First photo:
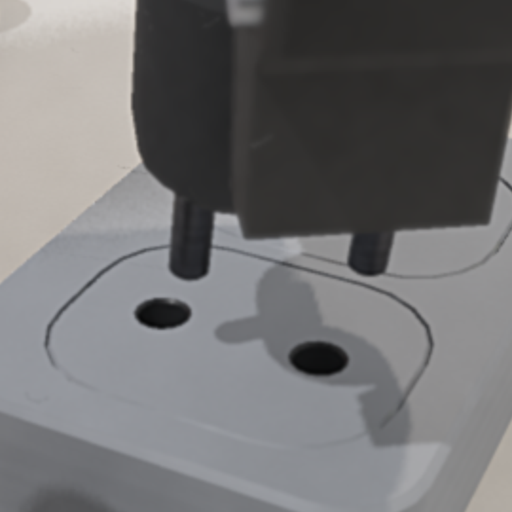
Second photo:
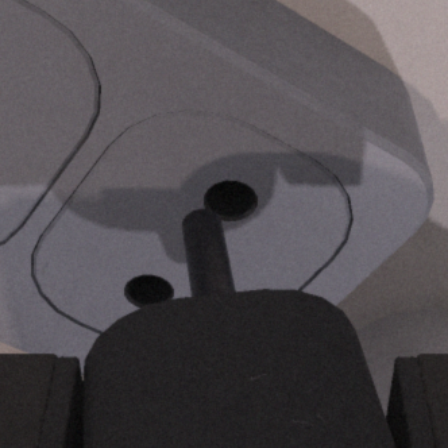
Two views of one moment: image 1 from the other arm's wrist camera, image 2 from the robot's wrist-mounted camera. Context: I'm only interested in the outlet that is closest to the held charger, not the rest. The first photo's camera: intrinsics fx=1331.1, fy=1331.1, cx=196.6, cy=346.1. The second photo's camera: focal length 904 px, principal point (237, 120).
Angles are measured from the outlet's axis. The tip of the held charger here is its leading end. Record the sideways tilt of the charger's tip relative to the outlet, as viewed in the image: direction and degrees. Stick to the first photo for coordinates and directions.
Left, 4°
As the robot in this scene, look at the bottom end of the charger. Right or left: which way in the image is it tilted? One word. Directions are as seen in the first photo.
left
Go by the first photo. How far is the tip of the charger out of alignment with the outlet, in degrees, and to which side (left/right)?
4 degrees, left
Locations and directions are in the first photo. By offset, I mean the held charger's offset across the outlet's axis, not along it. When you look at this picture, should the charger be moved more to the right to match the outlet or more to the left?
left
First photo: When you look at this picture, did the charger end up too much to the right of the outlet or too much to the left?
right
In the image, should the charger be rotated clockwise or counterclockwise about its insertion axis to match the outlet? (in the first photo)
clockwise
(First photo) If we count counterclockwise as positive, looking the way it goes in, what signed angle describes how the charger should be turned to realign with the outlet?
-34°
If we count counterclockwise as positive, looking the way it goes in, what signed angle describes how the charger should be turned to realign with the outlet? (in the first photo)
-34°
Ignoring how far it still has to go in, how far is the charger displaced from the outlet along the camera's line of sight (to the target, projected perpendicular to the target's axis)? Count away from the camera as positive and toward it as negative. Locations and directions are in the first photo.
-1.6 mm
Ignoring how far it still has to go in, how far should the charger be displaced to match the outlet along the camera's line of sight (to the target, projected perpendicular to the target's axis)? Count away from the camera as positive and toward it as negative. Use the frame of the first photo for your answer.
+1.6 mm
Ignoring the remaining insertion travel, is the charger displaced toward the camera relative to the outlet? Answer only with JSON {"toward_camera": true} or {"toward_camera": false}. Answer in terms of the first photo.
{"toward_camera": true}
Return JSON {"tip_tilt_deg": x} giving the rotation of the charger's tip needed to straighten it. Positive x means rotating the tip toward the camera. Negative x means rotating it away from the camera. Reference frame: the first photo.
{"tip_tilt_deg": 8}
